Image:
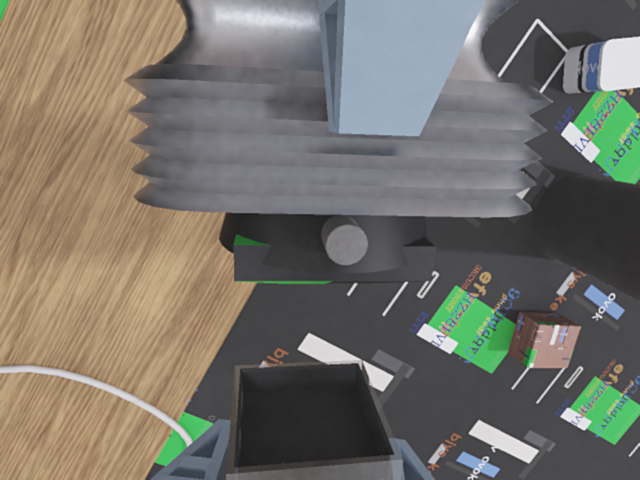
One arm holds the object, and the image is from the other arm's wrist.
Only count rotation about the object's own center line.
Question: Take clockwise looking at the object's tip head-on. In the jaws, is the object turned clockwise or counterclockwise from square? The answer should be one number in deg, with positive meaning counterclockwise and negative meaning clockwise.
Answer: 6
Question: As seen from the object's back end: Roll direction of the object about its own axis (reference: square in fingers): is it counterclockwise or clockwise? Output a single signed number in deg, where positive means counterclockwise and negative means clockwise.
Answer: -6
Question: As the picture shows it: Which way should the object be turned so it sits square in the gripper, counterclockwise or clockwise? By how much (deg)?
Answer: counterclockwise, 6°
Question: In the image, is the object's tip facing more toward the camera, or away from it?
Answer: away
